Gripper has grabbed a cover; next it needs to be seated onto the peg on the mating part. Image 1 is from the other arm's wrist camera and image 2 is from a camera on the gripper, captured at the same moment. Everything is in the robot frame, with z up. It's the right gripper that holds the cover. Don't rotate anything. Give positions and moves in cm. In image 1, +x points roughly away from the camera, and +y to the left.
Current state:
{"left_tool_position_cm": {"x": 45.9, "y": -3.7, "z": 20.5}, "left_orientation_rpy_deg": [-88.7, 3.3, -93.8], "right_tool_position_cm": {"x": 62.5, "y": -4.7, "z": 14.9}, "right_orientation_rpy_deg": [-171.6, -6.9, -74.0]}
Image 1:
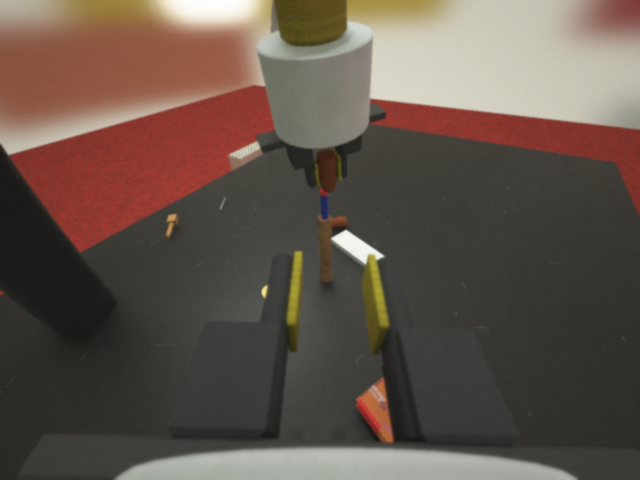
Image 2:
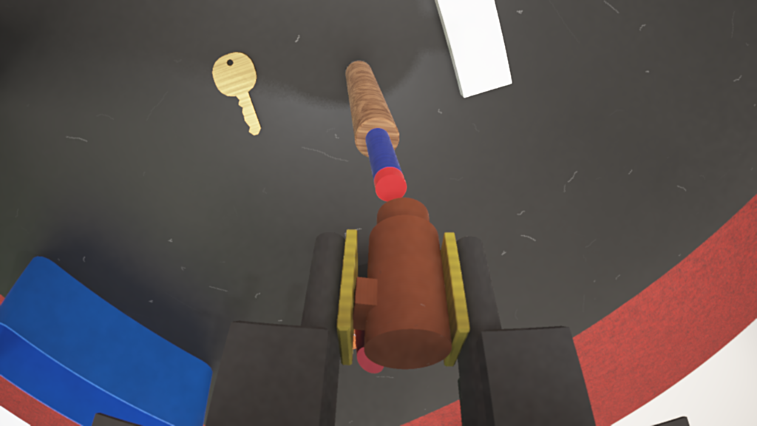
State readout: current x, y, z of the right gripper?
{"x": 62.5, "y": -4.7, "z": 14.9}
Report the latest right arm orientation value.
[-171.6, -6.9, -74.0]
